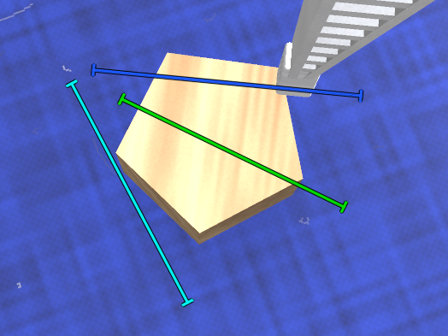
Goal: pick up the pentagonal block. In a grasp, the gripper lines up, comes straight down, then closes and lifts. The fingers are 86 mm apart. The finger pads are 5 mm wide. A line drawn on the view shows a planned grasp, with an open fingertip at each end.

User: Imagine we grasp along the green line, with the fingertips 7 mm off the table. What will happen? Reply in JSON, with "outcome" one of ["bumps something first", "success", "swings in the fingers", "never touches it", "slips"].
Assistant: {"outcome": "success"}
